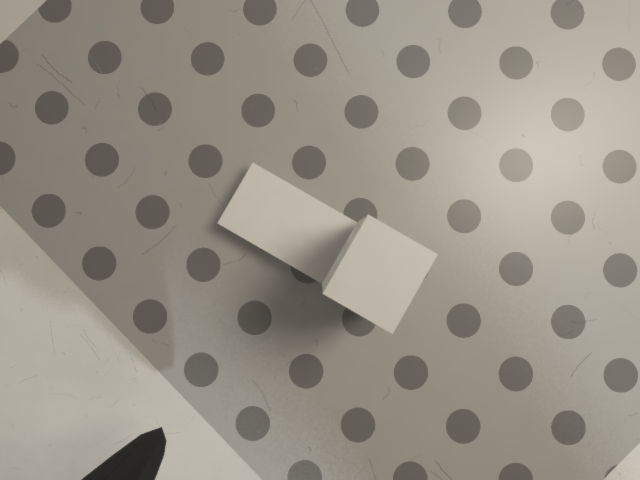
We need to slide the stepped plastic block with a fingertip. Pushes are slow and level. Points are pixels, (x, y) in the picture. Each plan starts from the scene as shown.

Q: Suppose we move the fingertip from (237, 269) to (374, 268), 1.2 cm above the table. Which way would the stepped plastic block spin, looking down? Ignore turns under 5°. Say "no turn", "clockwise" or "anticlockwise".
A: anticlockwise

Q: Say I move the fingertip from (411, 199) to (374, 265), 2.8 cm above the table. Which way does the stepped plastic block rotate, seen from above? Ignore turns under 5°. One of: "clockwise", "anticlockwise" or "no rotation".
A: clockwise

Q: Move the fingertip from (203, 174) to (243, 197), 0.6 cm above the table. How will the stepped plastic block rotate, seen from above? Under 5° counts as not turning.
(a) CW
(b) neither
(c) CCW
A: b

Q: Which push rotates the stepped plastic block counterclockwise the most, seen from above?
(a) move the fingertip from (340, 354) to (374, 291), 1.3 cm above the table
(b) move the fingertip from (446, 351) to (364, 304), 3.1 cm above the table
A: (a)
